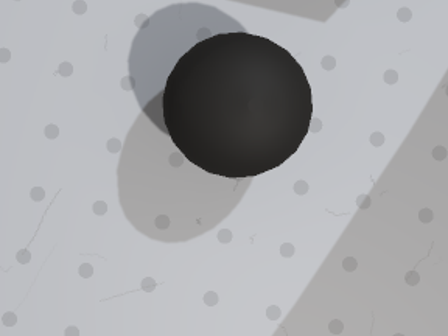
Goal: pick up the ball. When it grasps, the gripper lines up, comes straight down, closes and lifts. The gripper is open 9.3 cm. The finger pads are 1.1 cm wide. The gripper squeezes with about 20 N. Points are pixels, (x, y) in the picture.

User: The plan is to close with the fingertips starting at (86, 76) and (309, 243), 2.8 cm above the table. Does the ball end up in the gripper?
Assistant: No.
